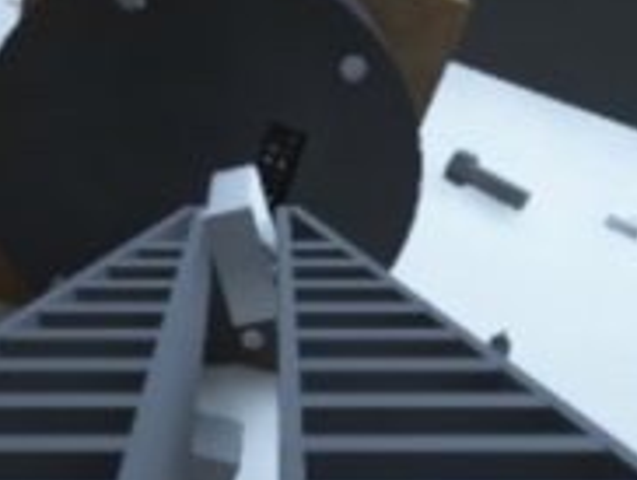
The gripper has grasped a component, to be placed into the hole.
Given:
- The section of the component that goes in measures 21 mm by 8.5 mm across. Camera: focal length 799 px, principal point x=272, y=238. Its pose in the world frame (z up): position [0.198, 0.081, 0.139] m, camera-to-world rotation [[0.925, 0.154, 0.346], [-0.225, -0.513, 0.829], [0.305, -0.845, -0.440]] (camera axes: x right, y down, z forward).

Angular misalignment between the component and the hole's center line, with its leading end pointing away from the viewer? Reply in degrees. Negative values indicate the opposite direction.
0

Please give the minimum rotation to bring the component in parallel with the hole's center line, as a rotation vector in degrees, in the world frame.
[0, 0, 0]

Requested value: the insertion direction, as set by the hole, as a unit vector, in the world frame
[0.24, 0.97, 0.00]

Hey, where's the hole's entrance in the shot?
x=273, y=170

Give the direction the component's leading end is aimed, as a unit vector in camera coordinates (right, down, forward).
[0.00, -0.46, 0.89]

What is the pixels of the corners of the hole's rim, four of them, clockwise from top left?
x=269, y=120, x=309, y=132, x=278, y=218, x=239, y=207

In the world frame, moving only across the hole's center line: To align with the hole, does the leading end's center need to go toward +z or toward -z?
+z

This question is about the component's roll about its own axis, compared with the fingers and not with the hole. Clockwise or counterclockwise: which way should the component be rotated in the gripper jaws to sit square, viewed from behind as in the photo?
Clockwise

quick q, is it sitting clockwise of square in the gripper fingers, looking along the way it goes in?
no

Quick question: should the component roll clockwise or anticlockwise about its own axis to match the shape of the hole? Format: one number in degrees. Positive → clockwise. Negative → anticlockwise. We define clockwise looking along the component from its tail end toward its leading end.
+31

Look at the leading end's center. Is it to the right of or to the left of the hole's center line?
Left

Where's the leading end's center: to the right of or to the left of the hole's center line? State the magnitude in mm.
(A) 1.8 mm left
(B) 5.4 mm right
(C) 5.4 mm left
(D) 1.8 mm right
C

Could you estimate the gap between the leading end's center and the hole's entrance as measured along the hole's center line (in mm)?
22.6 mm

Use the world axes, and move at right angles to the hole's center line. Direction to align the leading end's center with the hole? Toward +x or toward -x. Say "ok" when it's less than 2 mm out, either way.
+x

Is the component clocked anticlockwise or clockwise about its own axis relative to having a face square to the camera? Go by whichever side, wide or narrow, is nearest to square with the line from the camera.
Anticlockwise

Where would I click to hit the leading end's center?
x=246, y=217

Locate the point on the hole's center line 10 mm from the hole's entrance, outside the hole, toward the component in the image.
x=273, y=189

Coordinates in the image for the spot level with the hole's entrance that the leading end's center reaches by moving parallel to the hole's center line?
x=249, y=172

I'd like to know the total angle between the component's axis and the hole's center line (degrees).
0 degrees
